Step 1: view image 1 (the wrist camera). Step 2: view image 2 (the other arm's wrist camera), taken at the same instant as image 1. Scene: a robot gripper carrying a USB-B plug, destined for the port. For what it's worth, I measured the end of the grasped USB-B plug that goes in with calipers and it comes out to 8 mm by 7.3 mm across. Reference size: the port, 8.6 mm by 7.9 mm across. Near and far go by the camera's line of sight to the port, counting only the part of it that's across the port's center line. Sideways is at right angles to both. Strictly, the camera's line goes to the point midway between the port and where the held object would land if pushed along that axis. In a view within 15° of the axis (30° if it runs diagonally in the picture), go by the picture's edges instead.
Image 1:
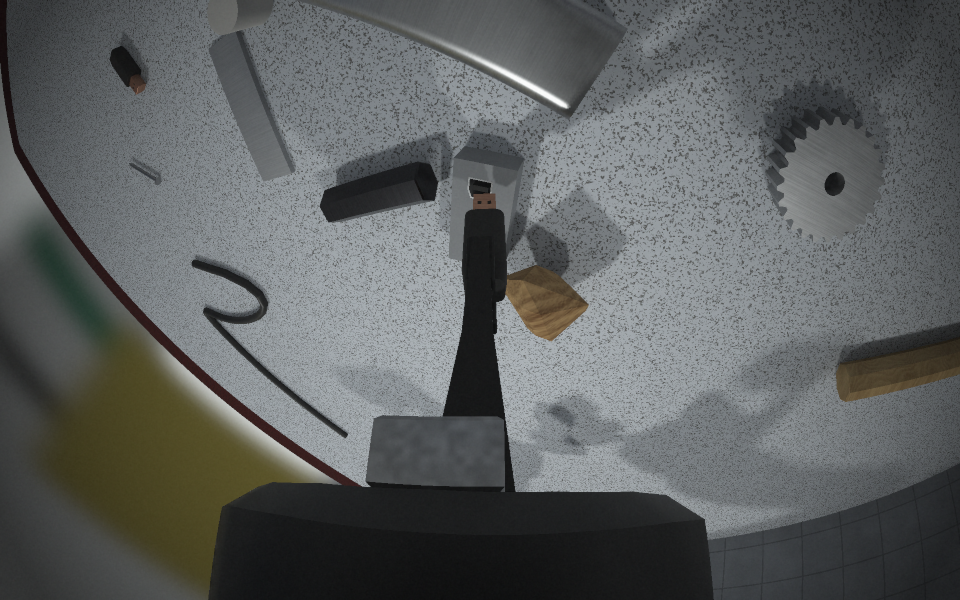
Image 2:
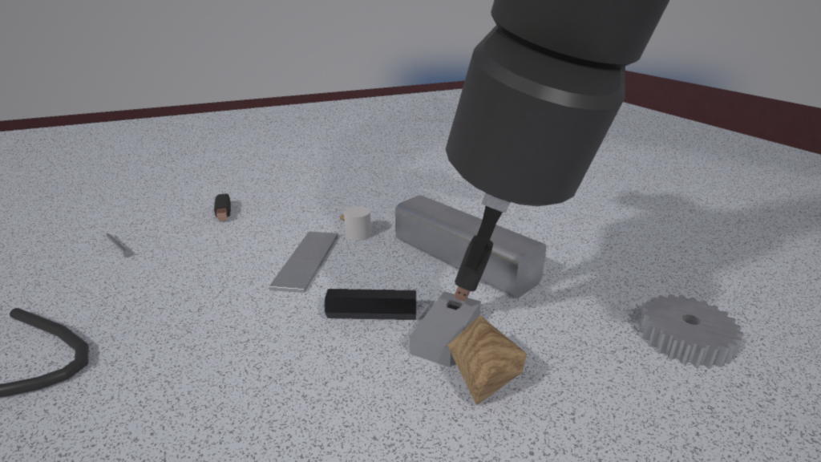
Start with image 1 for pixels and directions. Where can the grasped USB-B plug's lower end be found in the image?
(484, 201)
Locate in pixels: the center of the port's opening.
(479, 189)
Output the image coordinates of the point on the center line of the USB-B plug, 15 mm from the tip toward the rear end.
(484, 227)
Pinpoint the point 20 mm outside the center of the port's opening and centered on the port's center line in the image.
(463, 214)
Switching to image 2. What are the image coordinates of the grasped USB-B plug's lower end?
(461, 296)
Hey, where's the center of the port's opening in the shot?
(453, 305)
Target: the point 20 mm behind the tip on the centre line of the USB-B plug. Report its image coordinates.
(470, 273)
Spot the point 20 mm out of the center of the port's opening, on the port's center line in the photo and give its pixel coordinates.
(454, 277)
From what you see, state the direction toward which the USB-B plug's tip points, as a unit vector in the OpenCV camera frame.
[-0.20, 0.75, 0.63]
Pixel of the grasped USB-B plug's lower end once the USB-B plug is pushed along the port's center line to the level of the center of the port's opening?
(460, 307)
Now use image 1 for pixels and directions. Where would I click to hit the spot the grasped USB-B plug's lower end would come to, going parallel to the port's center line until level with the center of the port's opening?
(490, 191)
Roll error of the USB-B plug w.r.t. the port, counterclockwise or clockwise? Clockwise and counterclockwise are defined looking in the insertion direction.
counterclockwise
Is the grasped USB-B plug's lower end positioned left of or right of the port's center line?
right
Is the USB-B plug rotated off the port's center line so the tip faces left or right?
left
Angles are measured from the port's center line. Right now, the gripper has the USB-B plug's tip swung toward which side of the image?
Left
